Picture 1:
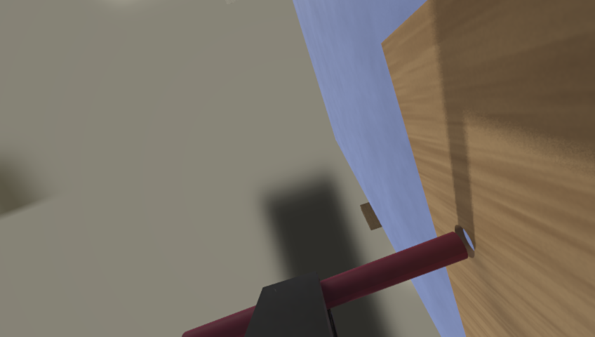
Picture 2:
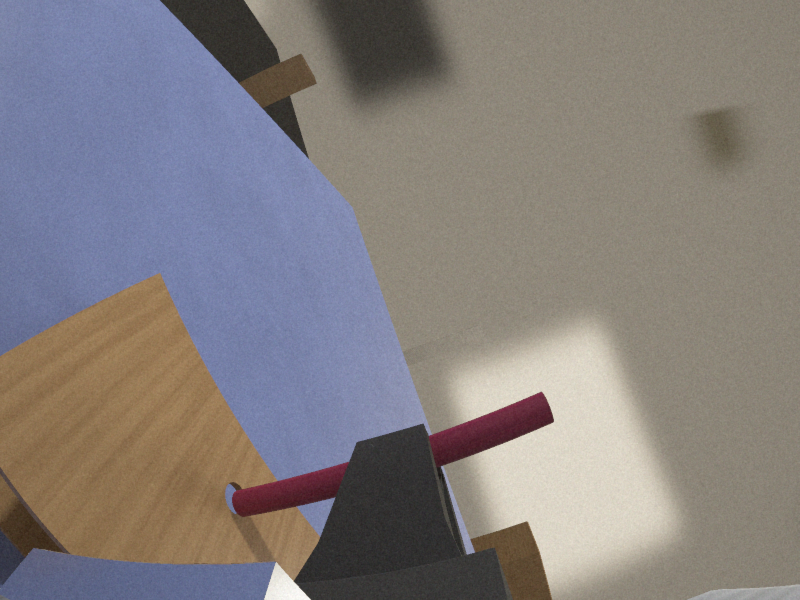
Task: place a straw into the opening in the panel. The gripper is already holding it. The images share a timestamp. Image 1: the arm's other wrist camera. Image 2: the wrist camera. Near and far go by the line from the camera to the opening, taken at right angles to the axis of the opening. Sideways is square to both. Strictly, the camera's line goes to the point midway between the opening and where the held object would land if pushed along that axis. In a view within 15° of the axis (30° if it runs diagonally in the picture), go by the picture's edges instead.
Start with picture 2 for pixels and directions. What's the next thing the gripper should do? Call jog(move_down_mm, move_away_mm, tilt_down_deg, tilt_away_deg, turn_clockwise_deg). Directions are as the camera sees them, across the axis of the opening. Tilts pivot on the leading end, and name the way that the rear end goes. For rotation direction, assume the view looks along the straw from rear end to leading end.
jog(-1.8, 1.2, 2, 2, 0)

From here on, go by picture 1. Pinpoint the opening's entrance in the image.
(464, 241)

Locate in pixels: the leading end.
(459, 244)

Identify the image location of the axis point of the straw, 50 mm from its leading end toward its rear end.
(297, 304)

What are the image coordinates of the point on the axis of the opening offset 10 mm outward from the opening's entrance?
(430, 251)

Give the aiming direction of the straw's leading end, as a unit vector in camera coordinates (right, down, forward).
[0.92, -0.38, -0.09]

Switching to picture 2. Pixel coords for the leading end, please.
(241, 503)

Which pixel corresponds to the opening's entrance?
(235, 498)

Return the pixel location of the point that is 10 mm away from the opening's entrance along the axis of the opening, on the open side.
(263, 493)

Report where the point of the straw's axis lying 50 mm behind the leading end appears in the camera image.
(402, 461)

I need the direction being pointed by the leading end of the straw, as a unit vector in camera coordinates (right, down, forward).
[-0.92, 0.38, 0.10]

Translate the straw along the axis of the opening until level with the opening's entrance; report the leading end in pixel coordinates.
(234, 504)

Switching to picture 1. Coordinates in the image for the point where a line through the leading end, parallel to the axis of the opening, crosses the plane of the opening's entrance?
(467, 242)

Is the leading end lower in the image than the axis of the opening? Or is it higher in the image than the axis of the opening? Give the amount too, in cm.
lower, 0.06 cm

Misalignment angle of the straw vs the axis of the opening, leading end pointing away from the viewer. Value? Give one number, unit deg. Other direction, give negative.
-1

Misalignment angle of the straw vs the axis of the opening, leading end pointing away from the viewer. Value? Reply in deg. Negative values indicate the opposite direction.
-1
